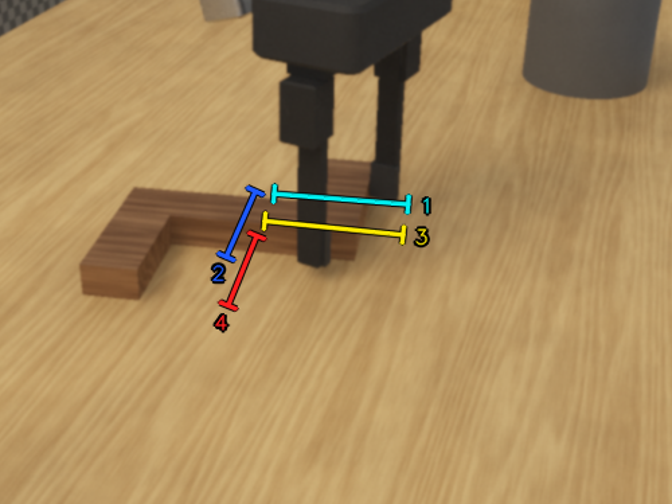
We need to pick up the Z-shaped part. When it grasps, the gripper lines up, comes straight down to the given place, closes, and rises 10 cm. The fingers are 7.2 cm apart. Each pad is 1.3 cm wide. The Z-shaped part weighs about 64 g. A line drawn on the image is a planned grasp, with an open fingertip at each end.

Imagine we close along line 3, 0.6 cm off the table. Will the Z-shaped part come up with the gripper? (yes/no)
no
